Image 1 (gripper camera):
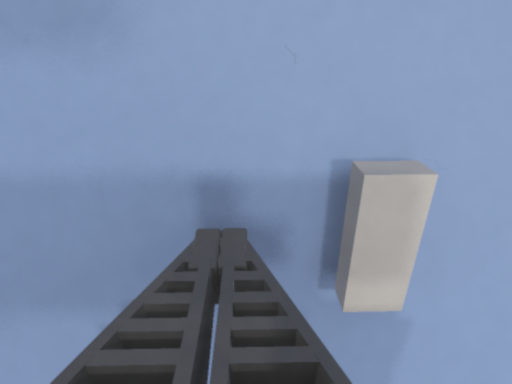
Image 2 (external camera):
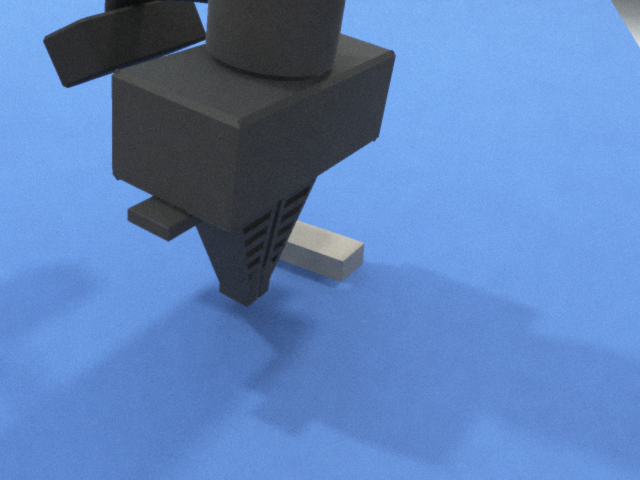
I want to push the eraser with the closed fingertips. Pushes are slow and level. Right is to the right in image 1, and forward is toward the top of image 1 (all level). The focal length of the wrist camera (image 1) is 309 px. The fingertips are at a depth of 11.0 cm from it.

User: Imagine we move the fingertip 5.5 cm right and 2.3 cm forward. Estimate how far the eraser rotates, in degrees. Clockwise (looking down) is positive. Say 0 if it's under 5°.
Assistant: 33

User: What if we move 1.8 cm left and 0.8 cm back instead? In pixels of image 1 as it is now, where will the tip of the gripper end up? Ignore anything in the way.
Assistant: [173, 264]
